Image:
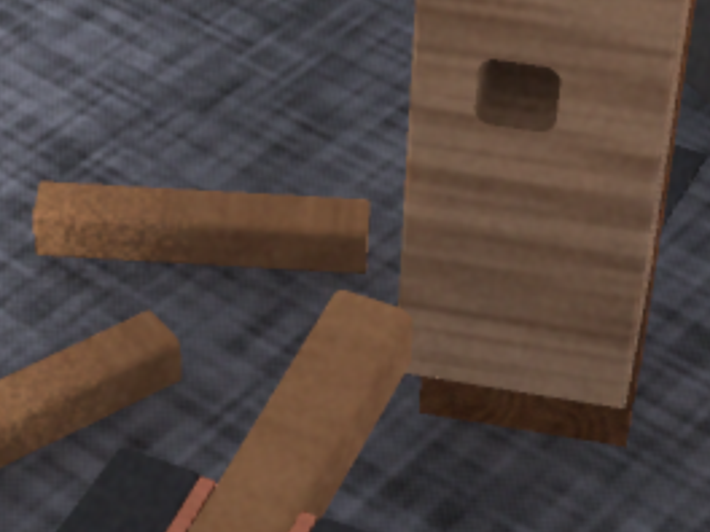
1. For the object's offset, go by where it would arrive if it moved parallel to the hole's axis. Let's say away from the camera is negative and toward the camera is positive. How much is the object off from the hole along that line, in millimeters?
-1.7 mm

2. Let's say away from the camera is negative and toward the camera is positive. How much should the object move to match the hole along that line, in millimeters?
+1.7 mm

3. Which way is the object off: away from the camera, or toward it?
away

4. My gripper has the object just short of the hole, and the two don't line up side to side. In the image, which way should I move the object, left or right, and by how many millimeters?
Right, 9.3 mm

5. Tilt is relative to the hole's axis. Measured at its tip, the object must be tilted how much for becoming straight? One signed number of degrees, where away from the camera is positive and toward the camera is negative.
+6°

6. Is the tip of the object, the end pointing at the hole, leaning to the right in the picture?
Yes

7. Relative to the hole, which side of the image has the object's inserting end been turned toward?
Right

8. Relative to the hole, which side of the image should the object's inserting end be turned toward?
Left
